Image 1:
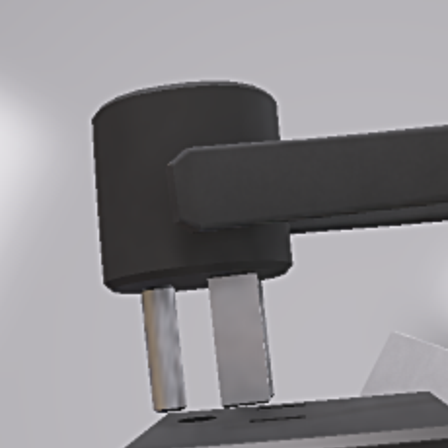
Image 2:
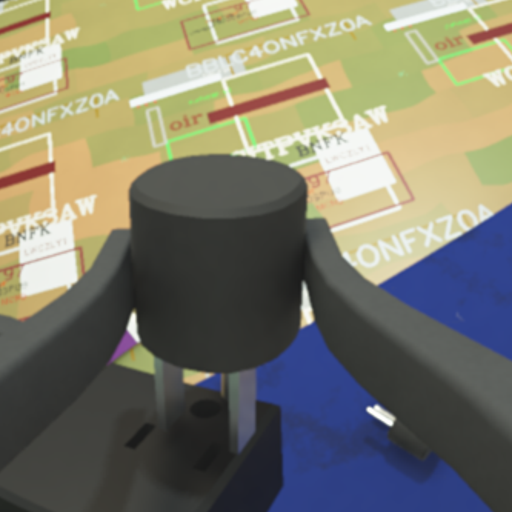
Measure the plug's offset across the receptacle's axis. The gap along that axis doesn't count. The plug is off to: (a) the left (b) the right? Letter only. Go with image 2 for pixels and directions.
b

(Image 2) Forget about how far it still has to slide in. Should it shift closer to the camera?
Yes

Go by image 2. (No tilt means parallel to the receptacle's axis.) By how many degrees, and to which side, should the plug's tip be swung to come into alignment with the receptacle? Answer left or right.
4 degrees, right

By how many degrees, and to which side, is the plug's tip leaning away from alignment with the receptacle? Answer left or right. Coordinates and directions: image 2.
4 degrees, left
